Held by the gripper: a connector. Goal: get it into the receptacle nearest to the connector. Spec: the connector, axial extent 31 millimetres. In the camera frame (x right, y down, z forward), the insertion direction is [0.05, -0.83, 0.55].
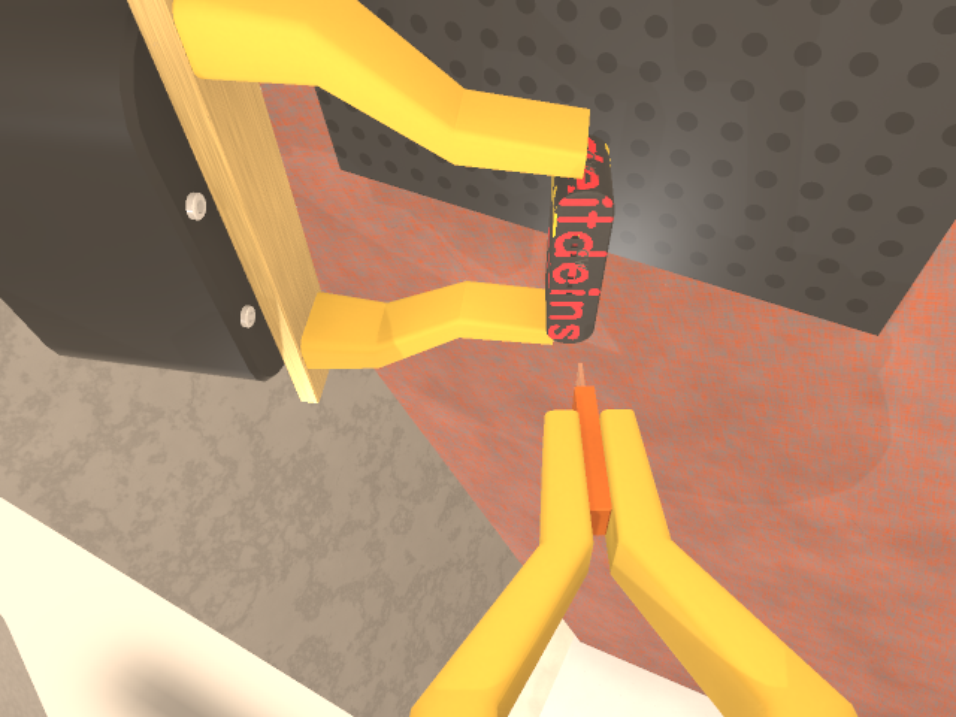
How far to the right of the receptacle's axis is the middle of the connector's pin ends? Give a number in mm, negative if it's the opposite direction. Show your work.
Tip at [578, 373], receptacle at [569, 286]
Gap along the axis ≈ 21.9 mm
Pushed straight in, it lands at [574, 283]
Its miss has a component of 5.1 px to the right
Scale that way ≈ 4.86 px/mm
Offset = 5.1 / 4.86 = 1.0 mm
Answer: 1.0
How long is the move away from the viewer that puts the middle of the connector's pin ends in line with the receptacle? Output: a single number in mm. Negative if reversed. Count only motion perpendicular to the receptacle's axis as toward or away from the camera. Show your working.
Tip at [578, 373], receptacle at [569, 286]
Gap along the axis ≈ 21.9 mm
Pushed straight in, it lands at [574, 283]
Its miss has a component of 2.3 px toward the viewer
Scale that way ≈ 3.1 px/mm
Offset = 2.3 / 3.1 = 0.7 mm
Answer: 0.7
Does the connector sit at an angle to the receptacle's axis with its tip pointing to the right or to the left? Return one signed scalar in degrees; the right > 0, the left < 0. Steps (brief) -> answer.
Tip at [578, 373]
30 mm back along its center line: [597, 516]
If it were straight, that would be at [585, 527]
The difference has a component of 11.5 px to the right
At about 6.28 px/mm, that's 11.5 / 6.28 = 1.8 mm
Its rear end leans asin(1.8 / 30) = 3° that way, so its tip points to the left
Answer: -3
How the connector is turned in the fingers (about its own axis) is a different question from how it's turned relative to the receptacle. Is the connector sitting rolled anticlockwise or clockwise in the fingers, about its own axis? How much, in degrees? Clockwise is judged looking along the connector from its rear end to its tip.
0°
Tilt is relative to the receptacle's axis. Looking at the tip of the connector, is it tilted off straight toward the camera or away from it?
Away
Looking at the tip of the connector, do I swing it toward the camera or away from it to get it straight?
Toward
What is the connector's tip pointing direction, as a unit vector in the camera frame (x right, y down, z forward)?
[0.00, -0.75, 0.67]
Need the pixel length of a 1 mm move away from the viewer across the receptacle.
3.1
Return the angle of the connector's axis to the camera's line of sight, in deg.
50°
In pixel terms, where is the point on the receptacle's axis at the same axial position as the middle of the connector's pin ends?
[573, 375]
